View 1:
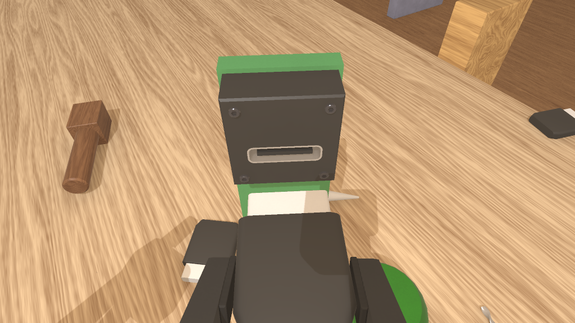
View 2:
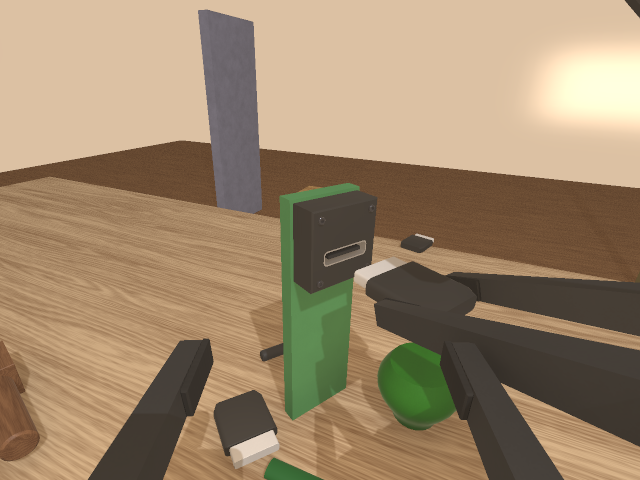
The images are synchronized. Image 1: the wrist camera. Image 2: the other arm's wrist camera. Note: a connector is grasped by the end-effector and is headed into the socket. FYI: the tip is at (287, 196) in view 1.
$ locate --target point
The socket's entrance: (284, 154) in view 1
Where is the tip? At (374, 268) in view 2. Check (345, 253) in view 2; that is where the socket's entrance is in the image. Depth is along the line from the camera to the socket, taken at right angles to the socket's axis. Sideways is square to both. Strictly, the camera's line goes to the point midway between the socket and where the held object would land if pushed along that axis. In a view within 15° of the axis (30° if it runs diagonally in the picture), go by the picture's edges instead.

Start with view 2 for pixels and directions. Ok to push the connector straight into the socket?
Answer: Yes. It's lined up and straight, so push it straight in.
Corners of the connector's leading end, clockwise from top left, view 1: (247, 192), (327, 189), (326, 200), (249, 204)
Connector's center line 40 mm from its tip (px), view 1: (294, 298)
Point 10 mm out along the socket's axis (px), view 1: (285, 171)
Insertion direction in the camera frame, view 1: [-0.05, -0.72, 0.70]
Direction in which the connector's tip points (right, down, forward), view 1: [-0.05, -0.72, 0.70]
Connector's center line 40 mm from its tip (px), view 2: (437, 302)
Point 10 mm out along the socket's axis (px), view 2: (357, 259)
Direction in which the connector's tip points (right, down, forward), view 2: [-0.61, -0.33, 0.72]
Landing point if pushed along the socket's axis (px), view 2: (346, 253)
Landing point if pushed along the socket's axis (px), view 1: (285, 154)
